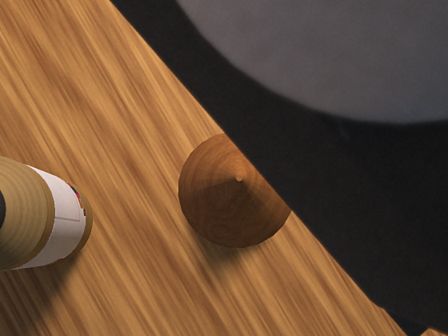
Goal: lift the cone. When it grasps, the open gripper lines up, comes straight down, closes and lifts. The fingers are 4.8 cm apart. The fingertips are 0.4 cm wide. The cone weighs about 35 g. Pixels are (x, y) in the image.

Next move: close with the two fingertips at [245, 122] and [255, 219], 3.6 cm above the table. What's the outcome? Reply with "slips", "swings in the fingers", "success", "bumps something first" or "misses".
slips
